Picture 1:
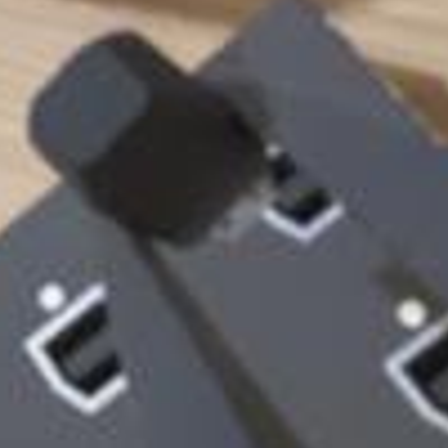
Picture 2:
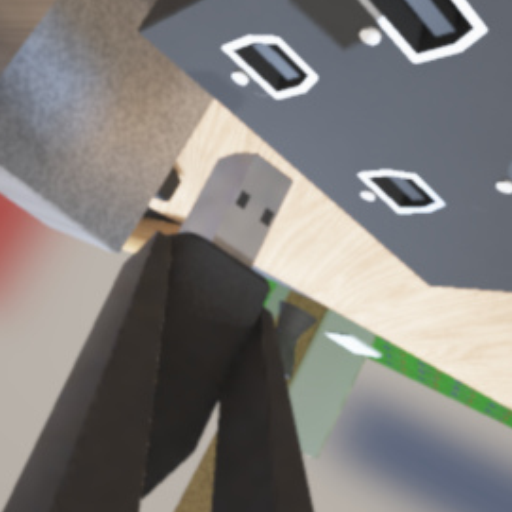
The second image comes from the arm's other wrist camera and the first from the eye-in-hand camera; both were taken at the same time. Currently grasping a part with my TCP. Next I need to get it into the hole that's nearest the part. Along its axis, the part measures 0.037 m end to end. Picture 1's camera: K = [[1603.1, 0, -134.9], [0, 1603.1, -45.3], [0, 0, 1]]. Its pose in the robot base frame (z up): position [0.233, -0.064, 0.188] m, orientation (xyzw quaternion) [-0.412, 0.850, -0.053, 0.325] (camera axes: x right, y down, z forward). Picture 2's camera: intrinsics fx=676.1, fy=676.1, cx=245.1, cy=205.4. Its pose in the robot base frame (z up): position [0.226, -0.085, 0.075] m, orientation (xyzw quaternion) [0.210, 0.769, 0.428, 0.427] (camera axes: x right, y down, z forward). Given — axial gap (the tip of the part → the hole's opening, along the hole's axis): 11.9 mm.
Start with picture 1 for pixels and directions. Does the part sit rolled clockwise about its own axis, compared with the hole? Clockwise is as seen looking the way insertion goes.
no
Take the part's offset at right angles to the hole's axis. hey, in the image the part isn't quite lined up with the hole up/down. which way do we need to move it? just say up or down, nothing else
up
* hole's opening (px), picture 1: (302, 180)
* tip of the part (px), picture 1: (229, 191)
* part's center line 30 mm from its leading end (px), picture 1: (118, 122)
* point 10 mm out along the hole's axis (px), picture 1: (276, 160)
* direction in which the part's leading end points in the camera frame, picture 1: [0.47, 0.30, 0.83]
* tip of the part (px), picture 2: (259, 170)
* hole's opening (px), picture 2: (273, 65)
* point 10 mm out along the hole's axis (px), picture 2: (237, 132)
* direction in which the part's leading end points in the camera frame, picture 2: [0.42, -0.84, 0.35]
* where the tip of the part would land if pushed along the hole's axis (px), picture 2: (300, 91)
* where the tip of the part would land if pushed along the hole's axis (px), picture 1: (263, 212)
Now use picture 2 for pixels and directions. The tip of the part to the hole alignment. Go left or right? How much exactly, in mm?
left, 4 mm
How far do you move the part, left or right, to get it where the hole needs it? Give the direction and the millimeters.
4 mm left
